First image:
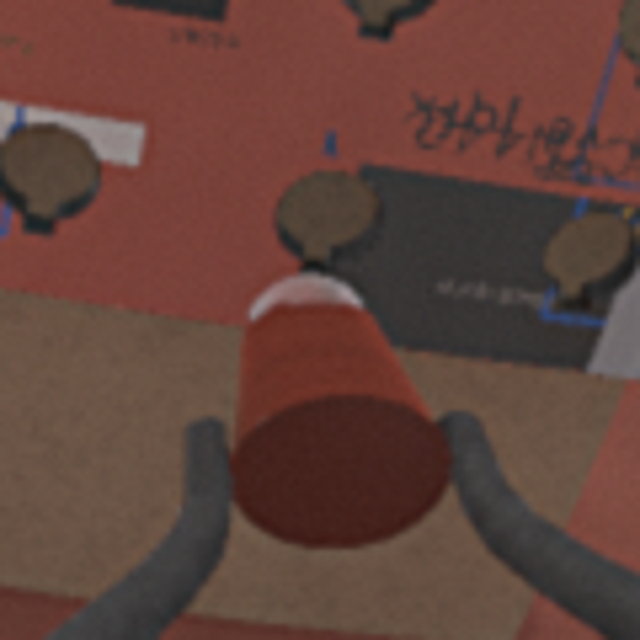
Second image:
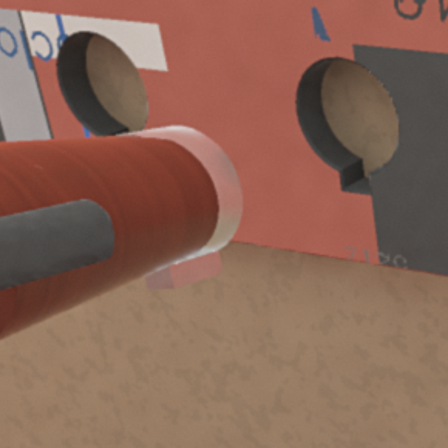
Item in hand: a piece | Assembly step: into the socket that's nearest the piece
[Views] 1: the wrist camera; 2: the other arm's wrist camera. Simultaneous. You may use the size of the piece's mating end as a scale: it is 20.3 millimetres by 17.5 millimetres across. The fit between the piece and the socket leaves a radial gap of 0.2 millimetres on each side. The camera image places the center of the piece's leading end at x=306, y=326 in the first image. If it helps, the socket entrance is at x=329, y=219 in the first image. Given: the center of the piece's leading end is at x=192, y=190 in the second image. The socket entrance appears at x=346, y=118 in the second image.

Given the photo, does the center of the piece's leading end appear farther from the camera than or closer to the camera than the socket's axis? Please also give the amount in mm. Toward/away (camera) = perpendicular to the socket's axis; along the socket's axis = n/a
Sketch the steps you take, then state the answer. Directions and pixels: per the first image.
The first image: tip at x=306, y=326, socket at x=329, y=219
The second image: tip at x=192, y=190, socket at x=346, y=118
Let g be the gap along the axis, d the offset away from the first image's camera, and s the offset to the right in the first image
s ≈ -5.9 mm
In the first image it looks 15.3 mm out along the axis: 0.49 g + 0.87 d + 0.02 s = 15.3
In the second image it looks 23.4 mm out along the axis: 0.62 g + 0.09 d - 0.78 s = 23.4
Solving: g = 30.2 mm, d = 0.7 mm
Answer: 0.7 mm farther
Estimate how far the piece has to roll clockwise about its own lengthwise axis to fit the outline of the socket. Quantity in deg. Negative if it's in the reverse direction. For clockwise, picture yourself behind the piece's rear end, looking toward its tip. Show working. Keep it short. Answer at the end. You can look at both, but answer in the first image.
Across its tip, its midline runs from x=251, y=327 to x=360, y=325
Matched to the socket, that would run from x=252, y=318 to x=359, y=333
So it's rolled about 10° counterclockwise
Answer: +10
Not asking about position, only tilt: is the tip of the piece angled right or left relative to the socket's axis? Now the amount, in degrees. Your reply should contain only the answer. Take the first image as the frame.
3 degrees left
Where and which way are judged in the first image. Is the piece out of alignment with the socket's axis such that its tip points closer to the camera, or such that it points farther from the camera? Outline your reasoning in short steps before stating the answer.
If it were straight, the piece would be seen about 34° from end-on
It's seen about 26° from end-on
Its rear end leans 34 - 26 = 8° closer to the camera, so its tip points farther from the camera
Answer: Farther
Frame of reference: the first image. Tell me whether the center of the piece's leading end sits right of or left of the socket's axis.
Left
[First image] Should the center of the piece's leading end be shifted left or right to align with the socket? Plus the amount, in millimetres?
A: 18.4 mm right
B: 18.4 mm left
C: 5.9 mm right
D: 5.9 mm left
C
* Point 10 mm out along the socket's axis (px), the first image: x=334, y=249
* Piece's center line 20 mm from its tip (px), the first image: x=321, y=388
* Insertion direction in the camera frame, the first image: [0.03, -0.38, 0.93]
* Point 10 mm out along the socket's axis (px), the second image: x=309, y=136
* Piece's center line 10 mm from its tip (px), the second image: x=140, y=202
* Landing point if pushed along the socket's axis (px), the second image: x=319, y=130
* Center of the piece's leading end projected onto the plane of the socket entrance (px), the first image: x=295, y=227
